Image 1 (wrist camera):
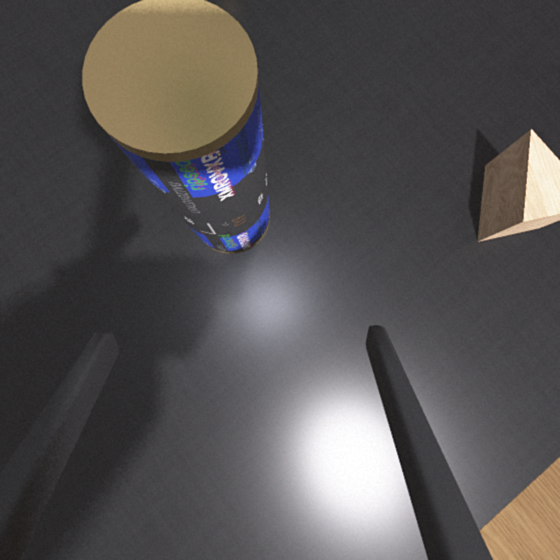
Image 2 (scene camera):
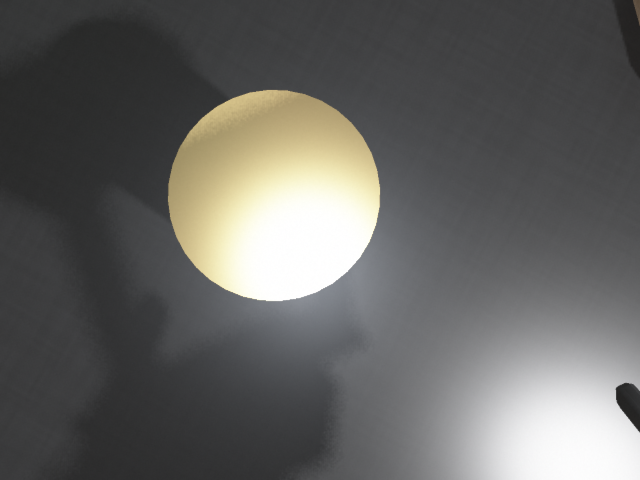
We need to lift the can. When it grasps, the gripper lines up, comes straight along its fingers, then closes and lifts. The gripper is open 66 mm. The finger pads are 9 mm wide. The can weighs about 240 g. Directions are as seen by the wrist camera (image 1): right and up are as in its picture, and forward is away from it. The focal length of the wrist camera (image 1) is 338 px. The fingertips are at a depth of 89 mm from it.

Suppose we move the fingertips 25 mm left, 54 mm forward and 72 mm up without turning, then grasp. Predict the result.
It's held firmly, and lifts cleanly.

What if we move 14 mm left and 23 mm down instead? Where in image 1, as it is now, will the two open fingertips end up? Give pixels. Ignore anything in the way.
(63, 427) and (314, 421)

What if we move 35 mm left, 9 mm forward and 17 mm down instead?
(9, 392) and (237, 386)

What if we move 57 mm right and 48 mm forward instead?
(313, 319) and (476, 315)

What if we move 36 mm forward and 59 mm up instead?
(162, 162) and (342, 159)

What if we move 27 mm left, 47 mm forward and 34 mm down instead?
(106, 403) and (270, 400)

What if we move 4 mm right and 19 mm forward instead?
(158, 329) and (364, 325)
